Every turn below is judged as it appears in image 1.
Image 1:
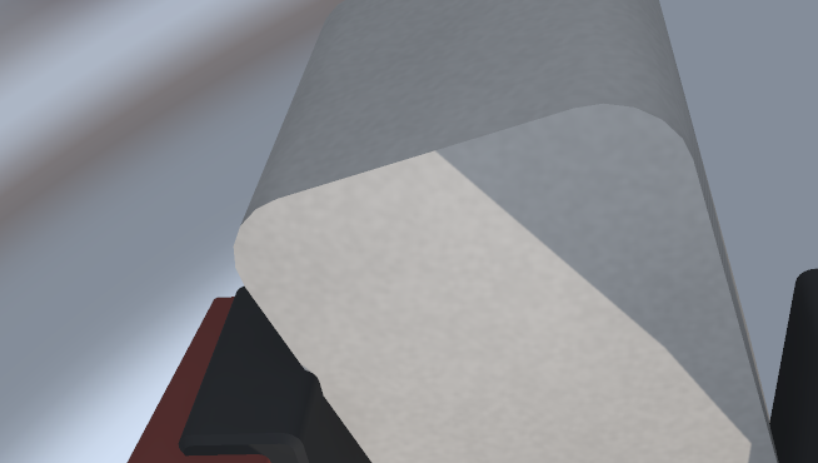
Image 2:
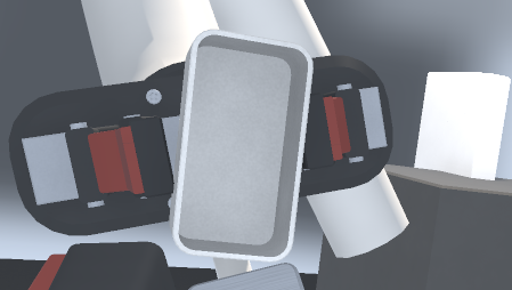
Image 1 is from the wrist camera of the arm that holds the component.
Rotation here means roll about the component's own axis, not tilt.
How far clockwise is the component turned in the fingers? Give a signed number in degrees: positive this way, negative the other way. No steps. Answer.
-17
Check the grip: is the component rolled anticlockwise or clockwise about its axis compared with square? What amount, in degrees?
17 degrees anticlockwise
